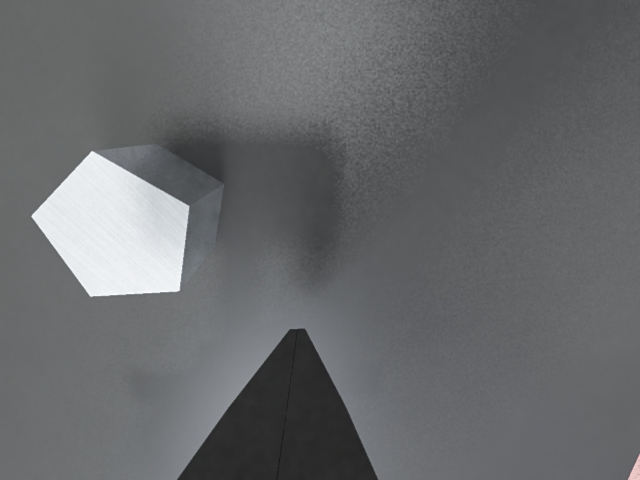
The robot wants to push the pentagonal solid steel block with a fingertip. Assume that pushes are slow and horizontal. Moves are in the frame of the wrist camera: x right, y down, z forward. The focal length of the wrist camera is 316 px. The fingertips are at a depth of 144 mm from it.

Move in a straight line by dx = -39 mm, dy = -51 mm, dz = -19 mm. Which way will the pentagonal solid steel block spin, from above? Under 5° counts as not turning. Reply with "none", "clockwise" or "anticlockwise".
anticlockwise
